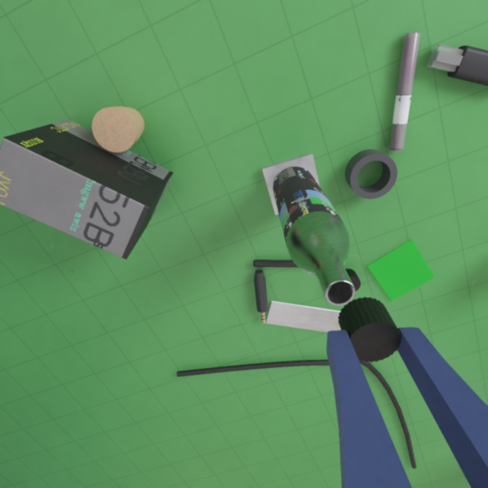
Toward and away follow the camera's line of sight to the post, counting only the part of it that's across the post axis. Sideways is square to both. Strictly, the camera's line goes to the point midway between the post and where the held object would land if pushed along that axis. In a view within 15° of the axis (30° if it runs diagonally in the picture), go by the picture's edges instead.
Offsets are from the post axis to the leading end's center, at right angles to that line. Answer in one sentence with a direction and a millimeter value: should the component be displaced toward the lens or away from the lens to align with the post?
It should be displaced 1.9 mm toward the lens.

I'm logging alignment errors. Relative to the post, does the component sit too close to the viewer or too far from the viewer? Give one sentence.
It sits too far from the viewer.

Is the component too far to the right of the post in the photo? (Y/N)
Y

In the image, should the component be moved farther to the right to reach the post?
No
